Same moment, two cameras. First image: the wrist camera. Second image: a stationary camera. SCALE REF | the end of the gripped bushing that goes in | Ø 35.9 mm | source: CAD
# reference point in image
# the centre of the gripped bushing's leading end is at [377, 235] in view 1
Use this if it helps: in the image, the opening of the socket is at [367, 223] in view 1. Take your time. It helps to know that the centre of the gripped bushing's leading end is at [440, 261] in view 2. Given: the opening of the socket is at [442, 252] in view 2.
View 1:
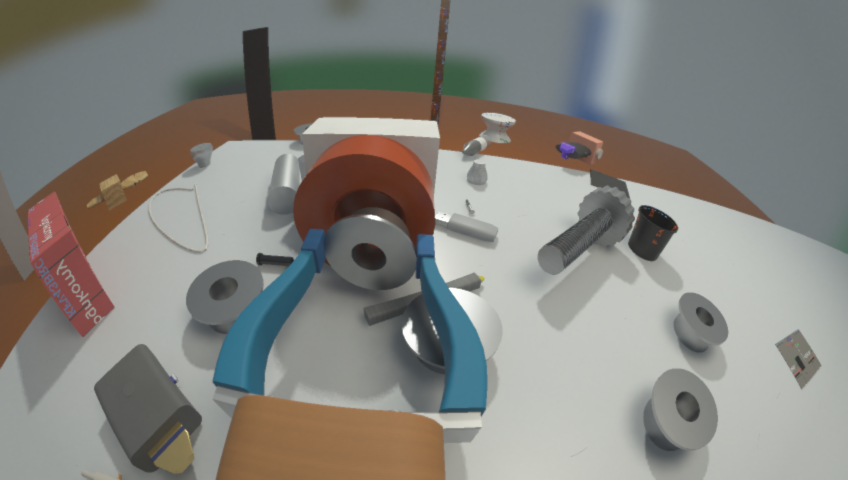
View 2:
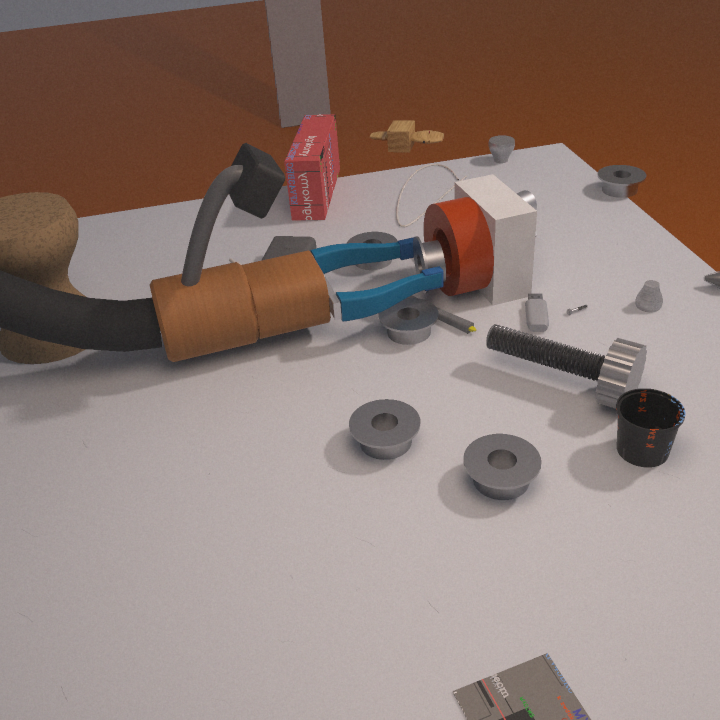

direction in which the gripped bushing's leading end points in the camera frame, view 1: [0.13, -0.62, 0.77]
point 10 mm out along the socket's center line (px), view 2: [431, 254]
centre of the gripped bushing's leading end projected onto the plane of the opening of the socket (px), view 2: [444, 260]
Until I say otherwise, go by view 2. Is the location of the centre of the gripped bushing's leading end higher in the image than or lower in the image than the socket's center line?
lower
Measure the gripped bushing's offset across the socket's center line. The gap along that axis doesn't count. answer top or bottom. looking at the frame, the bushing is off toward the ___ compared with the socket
bottom
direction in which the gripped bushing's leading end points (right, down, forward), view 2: [0.98, -0.19, 0.08]
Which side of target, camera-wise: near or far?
Near.
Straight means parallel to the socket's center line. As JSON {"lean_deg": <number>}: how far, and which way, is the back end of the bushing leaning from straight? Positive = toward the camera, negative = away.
{"lean_deg": -8}
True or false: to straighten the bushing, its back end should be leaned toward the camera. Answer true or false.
true
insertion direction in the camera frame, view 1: [-0.01, -0.60, 0.80]
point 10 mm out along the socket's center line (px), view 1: [365, 234]
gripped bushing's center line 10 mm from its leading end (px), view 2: [428, 263]
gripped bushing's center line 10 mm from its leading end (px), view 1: [372, 247]
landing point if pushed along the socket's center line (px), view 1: [378, 230]
